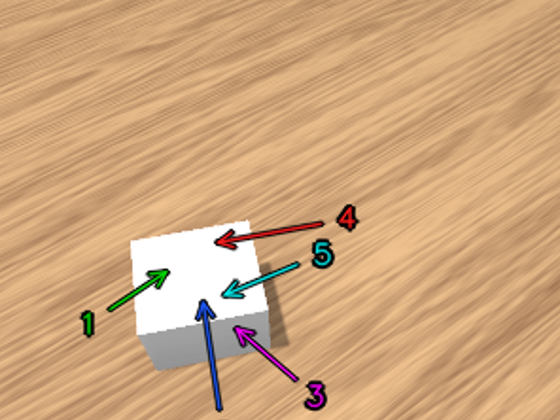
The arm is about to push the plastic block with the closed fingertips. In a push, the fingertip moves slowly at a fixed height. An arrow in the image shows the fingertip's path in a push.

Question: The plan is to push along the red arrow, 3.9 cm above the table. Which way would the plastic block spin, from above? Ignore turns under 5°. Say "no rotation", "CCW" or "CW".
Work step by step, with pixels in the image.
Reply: The push goes from (321, 223) to (218, 242).
In the image, it goes mostly left.
The center of mass is at (202, 296). Projected to the push's height, it's at (197, 279).
The push's line passes above the center of mass.
Pushing left, above the center of mass, turns it counterclockwise.
Answer: CCW
